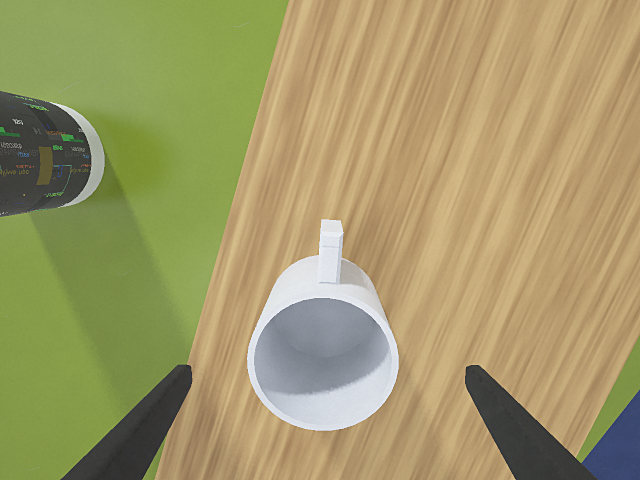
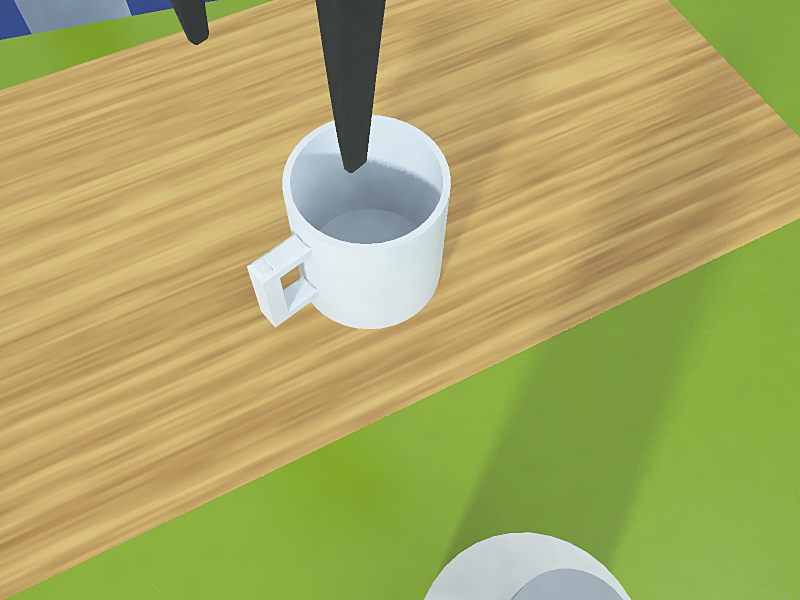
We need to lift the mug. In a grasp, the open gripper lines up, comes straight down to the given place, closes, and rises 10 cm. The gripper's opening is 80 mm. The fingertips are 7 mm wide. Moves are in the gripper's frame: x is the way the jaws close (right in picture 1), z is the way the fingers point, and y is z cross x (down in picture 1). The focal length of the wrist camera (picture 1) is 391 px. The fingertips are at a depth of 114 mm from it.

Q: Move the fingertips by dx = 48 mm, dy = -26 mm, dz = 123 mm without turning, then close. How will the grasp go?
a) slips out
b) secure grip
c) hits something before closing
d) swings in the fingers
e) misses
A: c

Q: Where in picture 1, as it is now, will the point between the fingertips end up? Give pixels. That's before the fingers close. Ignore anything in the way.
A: (409, 222)

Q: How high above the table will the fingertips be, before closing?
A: 37 mm

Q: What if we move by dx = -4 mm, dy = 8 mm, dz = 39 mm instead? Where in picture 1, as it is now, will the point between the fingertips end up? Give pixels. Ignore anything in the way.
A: (316, 340)

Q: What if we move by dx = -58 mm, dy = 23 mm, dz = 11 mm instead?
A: (153, 420)
